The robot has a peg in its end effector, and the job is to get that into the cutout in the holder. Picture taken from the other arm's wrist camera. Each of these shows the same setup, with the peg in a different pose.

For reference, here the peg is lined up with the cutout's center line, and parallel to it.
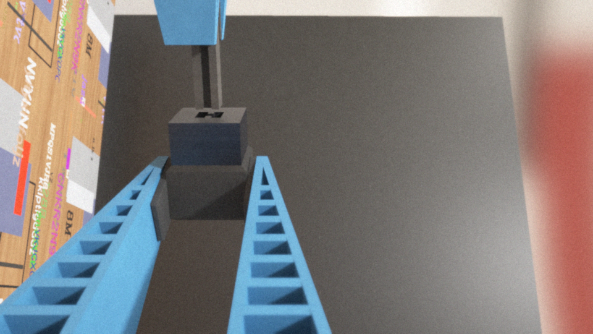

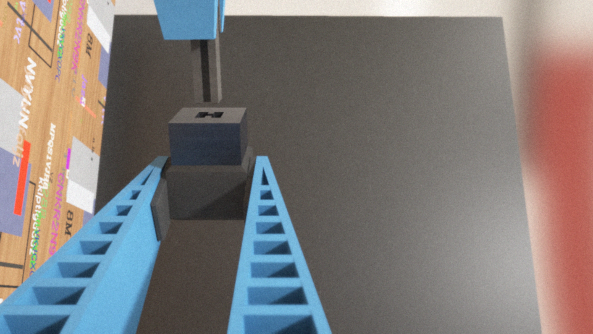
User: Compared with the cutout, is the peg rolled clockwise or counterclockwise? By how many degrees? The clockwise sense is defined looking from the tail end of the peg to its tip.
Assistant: 0°
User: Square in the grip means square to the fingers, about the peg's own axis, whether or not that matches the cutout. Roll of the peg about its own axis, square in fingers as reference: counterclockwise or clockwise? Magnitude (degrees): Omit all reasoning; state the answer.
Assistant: 0°
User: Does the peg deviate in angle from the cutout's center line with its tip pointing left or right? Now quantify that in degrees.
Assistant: 0°
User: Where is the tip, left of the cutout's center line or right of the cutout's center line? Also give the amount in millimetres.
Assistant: 0 mm
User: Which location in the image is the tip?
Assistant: (208, 101)
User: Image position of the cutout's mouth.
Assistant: (209, 114)
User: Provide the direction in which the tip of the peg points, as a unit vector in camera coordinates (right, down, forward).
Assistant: [0.00, 0.94, 0.33]

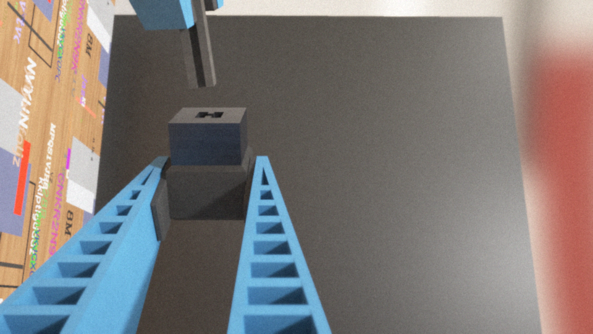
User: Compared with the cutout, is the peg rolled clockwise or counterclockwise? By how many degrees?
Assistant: 3° counterclockwise
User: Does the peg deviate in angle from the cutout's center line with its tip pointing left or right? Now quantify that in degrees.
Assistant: 6° right
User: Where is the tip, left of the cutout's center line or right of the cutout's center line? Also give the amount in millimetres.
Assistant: 1 mm left
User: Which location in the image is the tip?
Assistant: (203, 86)
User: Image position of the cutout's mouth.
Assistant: (209, 114)
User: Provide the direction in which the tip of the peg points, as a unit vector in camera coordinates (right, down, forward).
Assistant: [0.10, 0.95, 0.31]

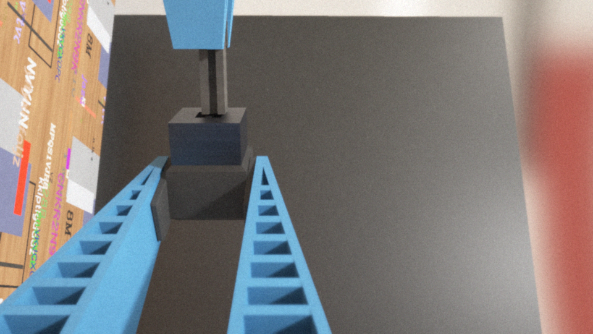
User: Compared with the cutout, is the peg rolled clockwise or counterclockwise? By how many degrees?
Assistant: 1° counterclockwise
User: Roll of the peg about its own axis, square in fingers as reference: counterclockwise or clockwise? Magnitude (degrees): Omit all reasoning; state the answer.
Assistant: 0°
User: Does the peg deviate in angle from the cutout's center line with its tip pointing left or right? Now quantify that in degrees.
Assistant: 1° left
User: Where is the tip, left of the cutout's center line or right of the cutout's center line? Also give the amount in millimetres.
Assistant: 2 mm right
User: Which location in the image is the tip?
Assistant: (215, 112)
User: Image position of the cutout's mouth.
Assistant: (209, 114)
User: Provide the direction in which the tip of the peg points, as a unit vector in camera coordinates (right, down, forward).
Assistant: [0.00, 0.97, 0.26]

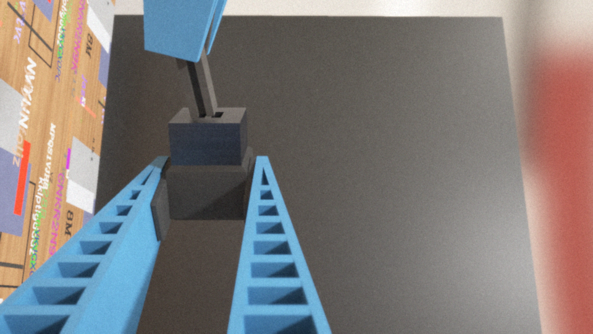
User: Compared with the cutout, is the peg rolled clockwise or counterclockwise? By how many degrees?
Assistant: 0°
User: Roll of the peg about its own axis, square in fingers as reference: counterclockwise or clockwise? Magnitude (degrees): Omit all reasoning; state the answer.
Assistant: 1° clockwise
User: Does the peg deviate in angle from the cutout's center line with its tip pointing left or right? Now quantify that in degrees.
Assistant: 9° right
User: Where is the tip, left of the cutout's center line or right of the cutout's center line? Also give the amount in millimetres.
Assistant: 1 mm left
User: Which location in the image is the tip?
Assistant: (204, 112)
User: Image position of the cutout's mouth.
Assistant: (209, 114)
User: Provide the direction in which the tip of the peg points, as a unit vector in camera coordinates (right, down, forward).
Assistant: [0.12, 0.85, 0.51]

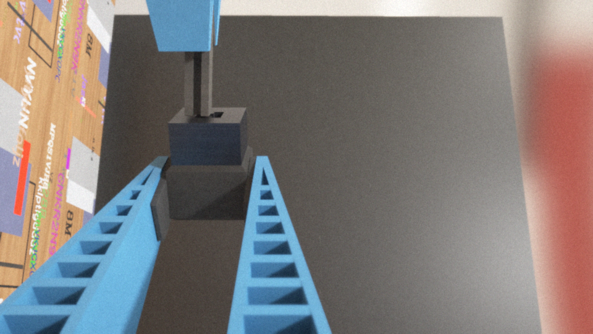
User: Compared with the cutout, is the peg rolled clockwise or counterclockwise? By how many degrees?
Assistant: 1° counterclockwise
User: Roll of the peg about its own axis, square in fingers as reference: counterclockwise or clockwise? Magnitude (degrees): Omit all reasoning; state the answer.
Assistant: 0°
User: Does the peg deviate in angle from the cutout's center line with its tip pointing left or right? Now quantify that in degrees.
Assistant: 4° left
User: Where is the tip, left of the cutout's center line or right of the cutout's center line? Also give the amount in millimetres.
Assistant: 3 mm left
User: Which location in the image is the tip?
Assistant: (198, 114)
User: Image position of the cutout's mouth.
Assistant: (209, 114)
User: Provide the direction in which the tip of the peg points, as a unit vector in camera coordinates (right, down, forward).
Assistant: [-0.06, 0.97, 0.25]

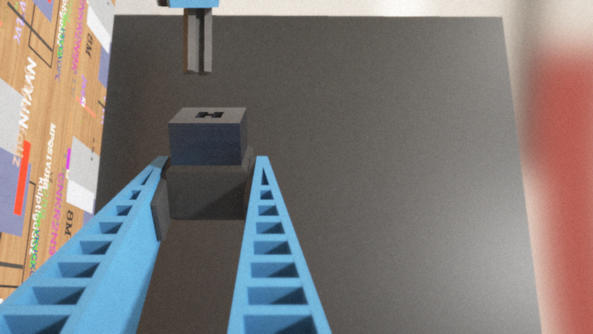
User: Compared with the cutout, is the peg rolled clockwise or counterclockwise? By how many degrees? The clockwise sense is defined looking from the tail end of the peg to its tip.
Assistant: 23° counterclockwise
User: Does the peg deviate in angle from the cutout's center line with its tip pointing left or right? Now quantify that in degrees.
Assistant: 4° left
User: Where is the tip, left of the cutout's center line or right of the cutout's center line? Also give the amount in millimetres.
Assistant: 3 mm left
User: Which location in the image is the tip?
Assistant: (197, 73)
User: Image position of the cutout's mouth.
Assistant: (209, 114)
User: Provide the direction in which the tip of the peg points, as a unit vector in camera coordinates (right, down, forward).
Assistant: [-0.01, 1.00, -0.01]

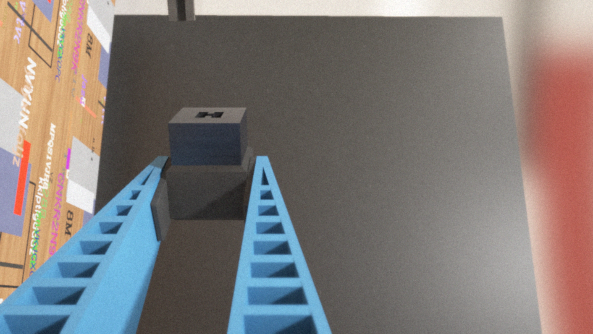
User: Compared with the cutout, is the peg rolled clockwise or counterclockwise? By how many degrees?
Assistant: 8° counterclockwise
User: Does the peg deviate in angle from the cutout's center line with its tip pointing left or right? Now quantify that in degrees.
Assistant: 0°
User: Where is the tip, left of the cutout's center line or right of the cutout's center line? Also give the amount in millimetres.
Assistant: 6 mm left
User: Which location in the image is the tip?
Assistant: (182, 20)
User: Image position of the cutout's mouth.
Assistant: (209, 114)
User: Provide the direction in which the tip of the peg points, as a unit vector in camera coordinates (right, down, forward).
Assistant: [0.00, 0.95, 0.32]
